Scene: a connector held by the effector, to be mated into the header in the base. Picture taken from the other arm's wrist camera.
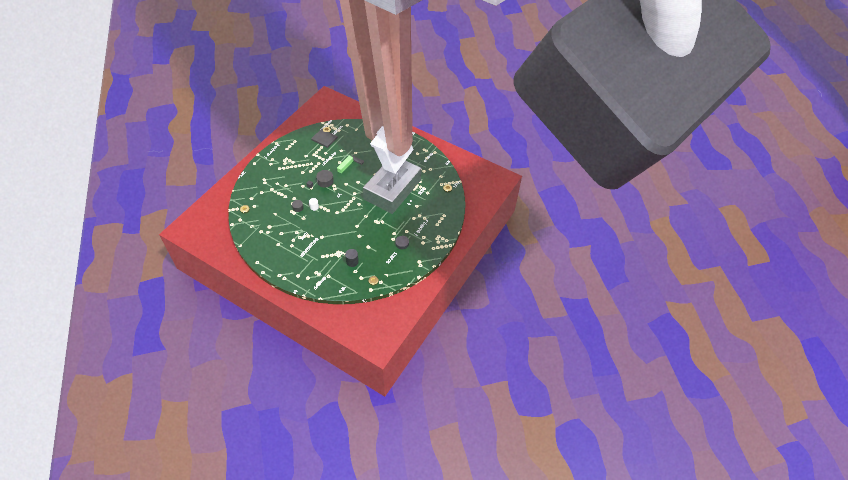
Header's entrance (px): (392, 177)
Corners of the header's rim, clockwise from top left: (395, 163), (408, 169), (389, 191), (376, 184)
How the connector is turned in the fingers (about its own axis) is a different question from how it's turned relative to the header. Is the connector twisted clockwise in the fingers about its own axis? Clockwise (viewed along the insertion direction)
No
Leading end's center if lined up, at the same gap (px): (392, 173)
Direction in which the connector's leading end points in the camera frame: [0.22, 0.49, 0.84]
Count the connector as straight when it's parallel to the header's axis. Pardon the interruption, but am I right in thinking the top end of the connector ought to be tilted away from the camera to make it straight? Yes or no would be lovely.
Yes
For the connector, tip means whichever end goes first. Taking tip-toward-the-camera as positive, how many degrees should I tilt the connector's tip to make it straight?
6 degrees
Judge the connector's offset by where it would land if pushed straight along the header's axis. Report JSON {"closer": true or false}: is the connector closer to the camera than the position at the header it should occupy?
{"closer": false}
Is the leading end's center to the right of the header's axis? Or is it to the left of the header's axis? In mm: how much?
3.2 mm right
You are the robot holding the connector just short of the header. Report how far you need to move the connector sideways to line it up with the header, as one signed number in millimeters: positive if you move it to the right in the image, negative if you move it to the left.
-3.2 mm
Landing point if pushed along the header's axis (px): (398, 162)
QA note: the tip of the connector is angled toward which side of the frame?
Right
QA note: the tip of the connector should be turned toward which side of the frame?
Left
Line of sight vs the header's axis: 42°
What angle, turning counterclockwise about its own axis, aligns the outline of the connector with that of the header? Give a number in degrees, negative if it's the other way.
3
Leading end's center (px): (398, 159)
